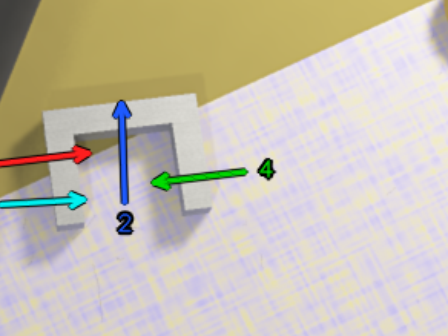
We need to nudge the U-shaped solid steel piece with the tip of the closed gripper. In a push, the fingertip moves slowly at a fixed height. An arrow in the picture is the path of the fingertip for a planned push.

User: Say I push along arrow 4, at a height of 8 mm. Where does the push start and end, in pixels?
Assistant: From [244, 171] to [154, 182]

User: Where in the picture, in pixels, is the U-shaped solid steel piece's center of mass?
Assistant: [124, 149]

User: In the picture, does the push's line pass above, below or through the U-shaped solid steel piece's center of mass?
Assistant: Below it

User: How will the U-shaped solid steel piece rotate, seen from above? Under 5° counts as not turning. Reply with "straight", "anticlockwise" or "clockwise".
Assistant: clockwise
